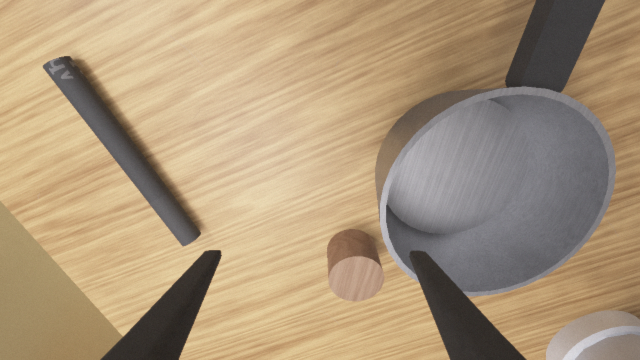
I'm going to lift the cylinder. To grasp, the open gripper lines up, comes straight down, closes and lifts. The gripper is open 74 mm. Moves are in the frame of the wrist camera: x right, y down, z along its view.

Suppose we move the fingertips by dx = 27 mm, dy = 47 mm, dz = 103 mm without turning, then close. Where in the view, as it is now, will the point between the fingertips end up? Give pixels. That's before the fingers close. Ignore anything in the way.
(354, 284)

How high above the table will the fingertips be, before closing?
31 mm

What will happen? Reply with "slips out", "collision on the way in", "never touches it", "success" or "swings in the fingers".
success

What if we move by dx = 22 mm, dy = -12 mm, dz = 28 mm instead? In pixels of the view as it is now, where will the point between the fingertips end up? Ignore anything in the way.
(362, 214)

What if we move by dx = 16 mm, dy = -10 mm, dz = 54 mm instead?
(345, 214)

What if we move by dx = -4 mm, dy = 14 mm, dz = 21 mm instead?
(307, 273)

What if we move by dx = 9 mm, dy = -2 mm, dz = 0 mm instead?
(337, 248)
